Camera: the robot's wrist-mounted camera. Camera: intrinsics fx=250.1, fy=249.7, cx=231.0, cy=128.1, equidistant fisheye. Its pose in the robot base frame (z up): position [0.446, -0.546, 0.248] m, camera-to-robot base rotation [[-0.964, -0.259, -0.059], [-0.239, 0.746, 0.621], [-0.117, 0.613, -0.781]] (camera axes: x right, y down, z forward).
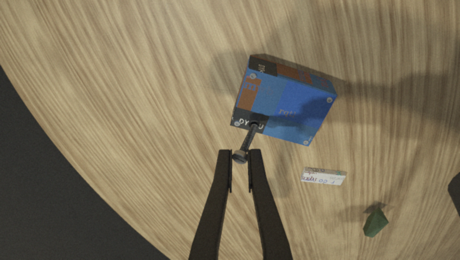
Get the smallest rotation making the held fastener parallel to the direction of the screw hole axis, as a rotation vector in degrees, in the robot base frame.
[10, -13, 0]

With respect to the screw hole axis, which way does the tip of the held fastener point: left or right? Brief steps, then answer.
Tip at (254, 126)
30 mm back along its center line: (241, 153)
If it were straight, that would be at (252, 152)
The difference has a component of 10.8 px left
At about 1.39 px/mm, that's 10.8 / 1.39 = 7.8 mm
Its rear end leans asin(7.8 / 30) = 15° that way, so its tip points right
Answer: Right

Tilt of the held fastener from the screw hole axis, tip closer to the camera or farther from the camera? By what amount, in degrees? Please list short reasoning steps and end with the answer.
Tip at (254, 126)
30 mm back along its center line: (241, 153)
If it were straight, that would be at (252, 152)
The difference has a component of 3.6 px farther from the camera
At about 1.0 px/mm, that's 3.6 / 1.0 = 3.6 mm
Its rear end leans asin(3.6 / 30) = 7° that way, so its tip points closer to the camera
Answer: Closer, 7°

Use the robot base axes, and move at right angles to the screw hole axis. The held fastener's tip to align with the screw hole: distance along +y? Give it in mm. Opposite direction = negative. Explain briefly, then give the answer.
Move right ≈ -0.6 mm, along [-0.97, -0.24, 0.00]
Move farther from the camera ≈ 0.1 mm, along [-0.24, 0.97, 0.00]
y: -0.6 × -0.24 + 0.1 × 0.97 = 0.2 mm
Answer: 0.2
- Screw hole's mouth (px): (254, 124)
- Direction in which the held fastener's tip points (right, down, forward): [0.37, -0.66, 0.65]
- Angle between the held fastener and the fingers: 23°
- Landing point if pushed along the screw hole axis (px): (254, 124)
